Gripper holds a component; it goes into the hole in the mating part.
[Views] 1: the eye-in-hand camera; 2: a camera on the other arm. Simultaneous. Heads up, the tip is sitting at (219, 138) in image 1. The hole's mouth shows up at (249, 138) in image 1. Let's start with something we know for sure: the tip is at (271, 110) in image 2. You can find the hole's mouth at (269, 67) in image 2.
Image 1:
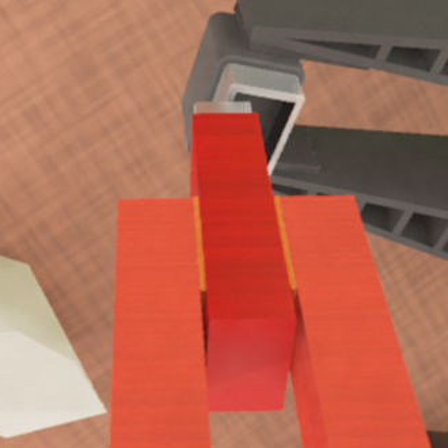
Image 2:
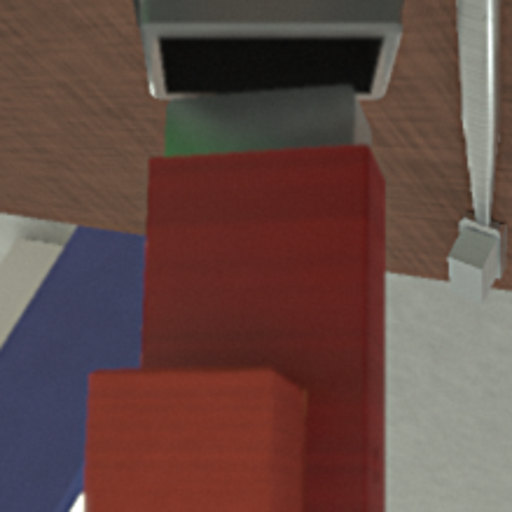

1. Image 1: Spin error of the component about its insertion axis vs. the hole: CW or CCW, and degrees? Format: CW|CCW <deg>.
CCW 15
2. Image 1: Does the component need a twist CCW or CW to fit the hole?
It needs a 15° twist CW.
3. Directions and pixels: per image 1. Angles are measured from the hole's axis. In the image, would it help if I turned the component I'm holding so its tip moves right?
No
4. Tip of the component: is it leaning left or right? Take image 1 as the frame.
Right.
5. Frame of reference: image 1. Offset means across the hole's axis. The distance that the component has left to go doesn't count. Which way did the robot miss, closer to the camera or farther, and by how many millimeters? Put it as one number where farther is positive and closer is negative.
-2.6 mm
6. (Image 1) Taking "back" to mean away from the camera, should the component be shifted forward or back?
back
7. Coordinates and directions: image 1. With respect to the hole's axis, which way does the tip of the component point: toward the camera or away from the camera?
Away
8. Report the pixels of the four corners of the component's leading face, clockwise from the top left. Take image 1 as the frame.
(196, 102), (247, 101), (242, 173), (193, 173)
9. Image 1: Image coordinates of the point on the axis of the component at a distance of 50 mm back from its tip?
(245, 350)
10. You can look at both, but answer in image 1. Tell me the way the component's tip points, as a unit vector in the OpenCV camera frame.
[-0.02, -0.63, 0.77]
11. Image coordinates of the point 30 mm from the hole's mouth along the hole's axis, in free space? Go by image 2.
(271, 392)
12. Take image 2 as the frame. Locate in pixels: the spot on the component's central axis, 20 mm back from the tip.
(266, 315)
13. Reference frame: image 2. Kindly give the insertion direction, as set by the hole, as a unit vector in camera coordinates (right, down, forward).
[0.00, -0.97, 0.24]
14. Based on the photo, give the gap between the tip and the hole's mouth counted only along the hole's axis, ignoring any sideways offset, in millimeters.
1.5 mm
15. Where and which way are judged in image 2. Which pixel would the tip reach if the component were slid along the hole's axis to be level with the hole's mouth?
(271, 96)
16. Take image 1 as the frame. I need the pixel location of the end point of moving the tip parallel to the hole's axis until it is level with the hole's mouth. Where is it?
(219, 134)
